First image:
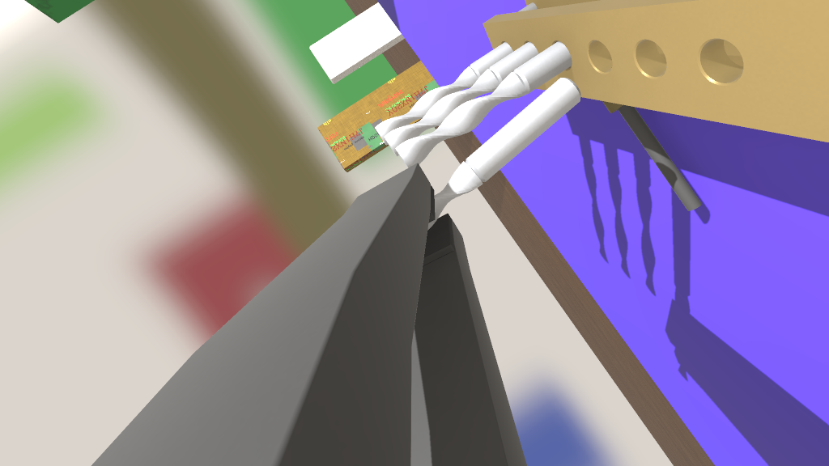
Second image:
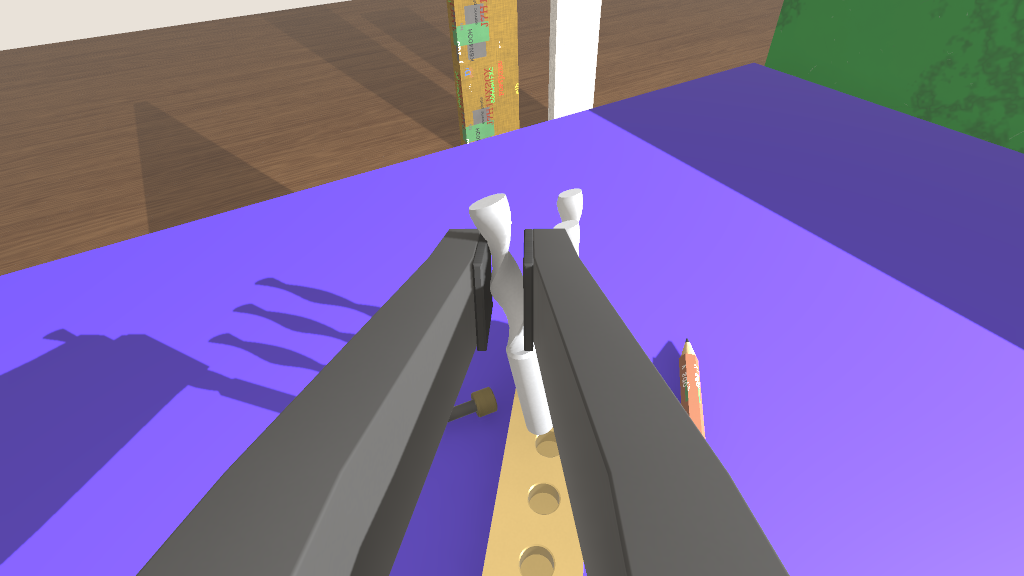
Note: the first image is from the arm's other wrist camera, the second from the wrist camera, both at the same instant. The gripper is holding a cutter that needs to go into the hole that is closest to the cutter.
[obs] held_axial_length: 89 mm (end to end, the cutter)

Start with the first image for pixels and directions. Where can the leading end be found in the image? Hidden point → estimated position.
(571, 88)

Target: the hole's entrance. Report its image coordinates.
(599, 57)

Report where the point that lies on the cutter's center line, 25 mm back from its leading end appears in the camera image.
(509, 141)

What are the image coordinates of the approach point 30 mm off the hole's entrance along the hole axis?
(518, 110)

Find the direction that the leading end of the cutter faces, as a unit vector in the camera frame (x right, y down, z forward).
[0.76, -0.65, -0.07]

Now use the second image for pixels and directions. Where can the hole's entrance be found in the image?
(549, 443)

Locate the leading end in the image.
(540, 424)

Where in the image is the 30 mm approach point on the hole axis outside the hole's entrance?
(551, 392)

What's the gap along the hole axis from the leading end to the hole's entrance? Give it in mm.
11 mm

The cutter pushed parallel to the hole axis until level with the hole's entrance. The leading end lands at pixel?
(539, 442)

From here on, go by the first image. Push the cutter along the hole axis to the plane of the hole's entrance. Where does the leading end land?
(602, 68)

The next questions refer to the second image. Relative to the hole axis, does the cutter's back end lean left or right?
left

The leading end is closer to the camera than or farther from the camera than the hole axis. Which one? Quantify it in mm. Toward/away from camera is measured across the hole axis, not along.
0 mm

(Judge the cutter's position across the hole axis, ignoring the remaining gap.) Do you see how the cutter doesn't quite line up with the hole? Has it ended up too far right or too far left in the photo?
It's ended up too far left.

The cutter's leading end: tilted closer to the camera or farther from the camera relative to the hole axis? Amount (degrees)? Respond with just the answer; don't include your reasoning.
1° closer
